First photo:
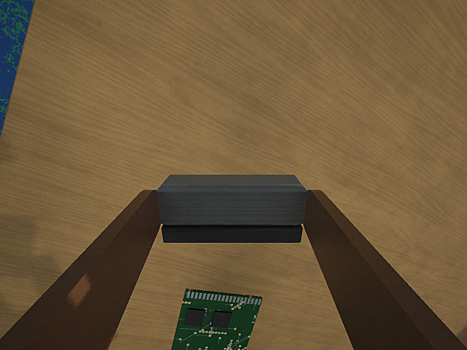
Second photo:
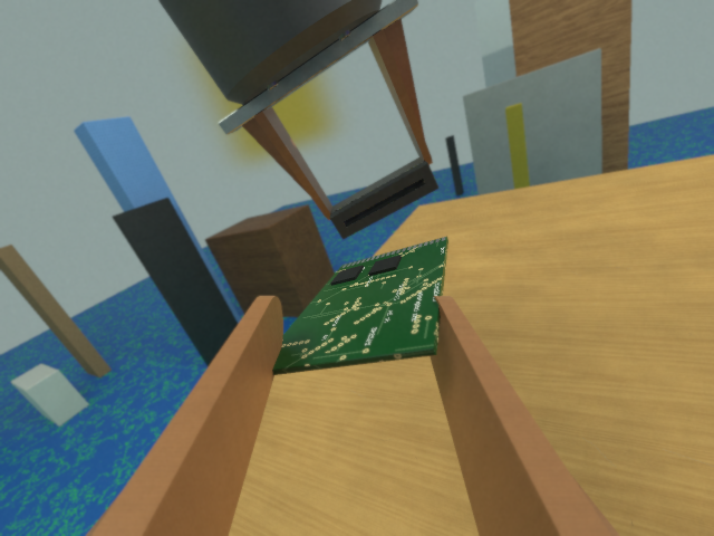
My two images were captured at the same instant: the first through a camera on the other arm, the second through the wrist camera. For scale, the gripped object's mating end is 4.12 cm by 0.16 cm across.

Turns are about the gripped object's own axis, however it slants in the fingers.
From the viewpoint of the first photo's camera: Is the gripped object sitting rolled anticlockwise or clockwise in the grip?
Clockwise
